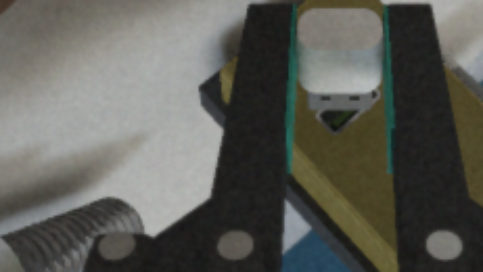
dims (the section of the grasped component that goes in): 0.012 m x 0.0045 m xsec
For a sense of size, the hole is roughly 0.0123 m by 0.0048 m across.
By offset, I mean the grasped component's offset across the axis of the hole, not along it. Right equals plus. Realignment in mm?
2.0 mm

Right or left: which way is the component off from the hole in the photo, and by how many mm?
Left, 2.0 mm

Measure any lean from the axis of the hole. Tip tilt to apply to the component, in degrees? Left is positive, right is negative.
+6°

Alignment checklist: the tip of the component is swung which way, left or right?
right

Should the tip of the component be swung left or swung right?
It should be swung left.

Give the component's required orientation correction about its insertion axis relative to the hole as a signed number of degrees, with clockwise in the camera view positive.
-43°

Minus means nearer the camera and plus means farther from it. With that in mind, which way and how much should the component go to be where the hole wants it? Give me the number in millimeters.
+2.9 mm

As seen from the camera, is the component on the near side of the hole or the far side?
near

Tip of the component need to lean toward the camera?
No

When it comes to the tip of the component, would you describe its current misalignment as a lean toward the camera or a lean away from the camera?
Toward
